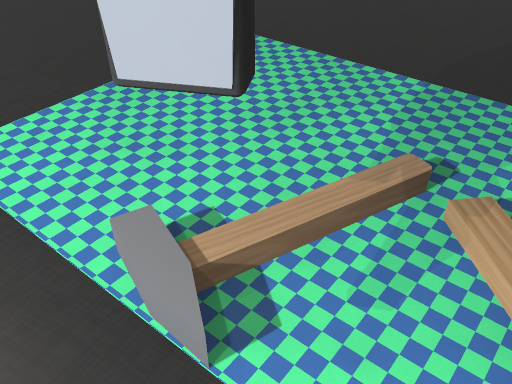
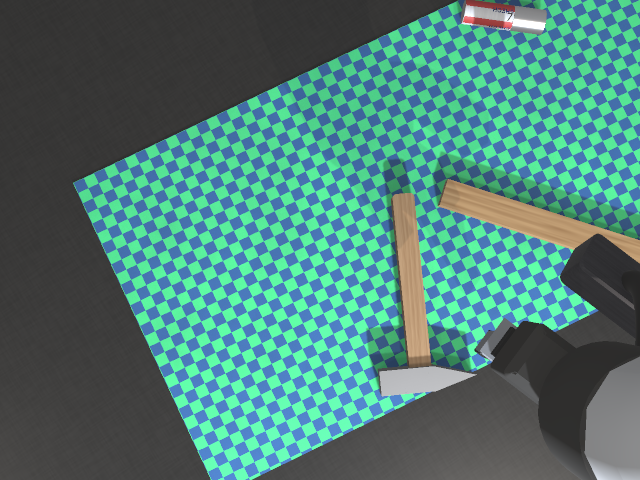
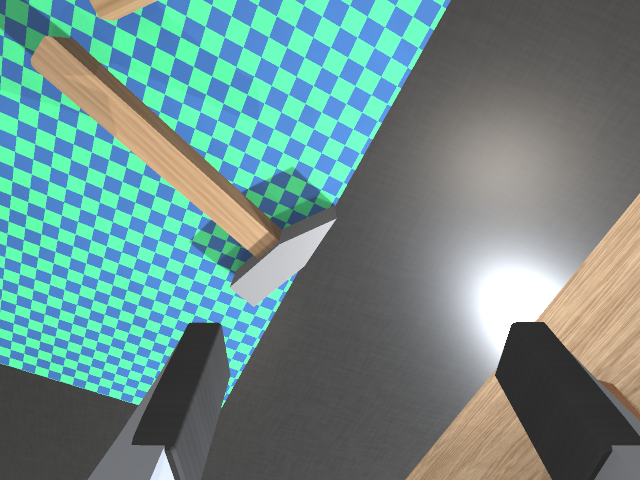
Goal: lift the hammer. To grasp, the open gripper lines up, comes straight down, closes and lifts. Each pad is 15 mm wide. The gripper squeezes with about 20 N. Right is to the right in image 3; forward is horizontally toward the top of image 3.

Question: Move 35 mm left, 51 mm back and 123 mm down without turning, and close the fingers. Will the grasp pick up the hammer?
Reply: Yes.

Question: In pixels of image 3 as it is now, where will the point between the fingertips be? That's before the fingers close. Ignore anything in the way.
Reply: (281, 262)

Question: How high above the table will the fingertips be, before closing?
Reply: 14 mm
